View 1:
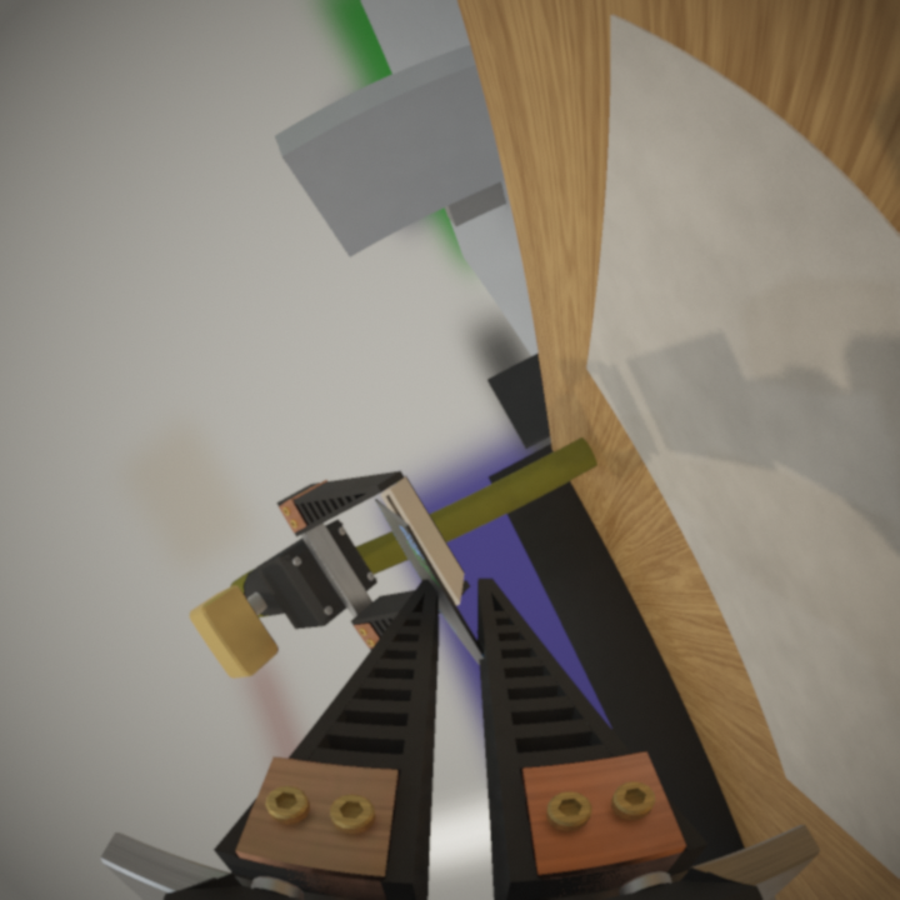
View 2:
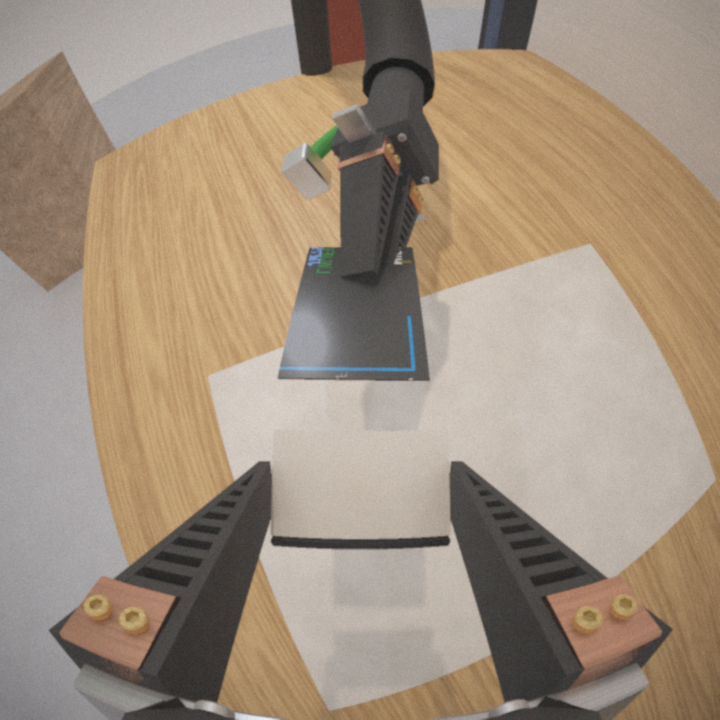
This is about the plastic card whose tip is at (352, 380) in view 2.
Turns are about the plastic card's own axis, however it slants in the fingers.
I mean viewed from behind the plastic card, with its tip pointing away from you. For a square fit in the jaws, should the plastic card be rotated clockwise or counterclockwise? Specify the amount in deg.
28° clockwise
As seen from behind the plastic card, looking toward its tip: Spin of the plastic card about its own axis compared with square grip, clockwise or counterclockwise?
counterclockwise
